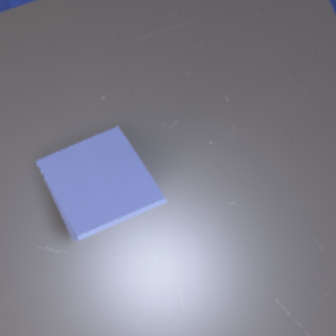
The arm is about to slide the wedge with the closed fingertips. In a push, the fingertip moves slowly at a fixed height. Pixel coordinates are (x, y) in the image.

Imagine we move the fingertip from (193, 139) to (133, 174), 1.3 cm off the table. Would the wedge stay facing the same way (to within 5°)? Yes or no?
Yes
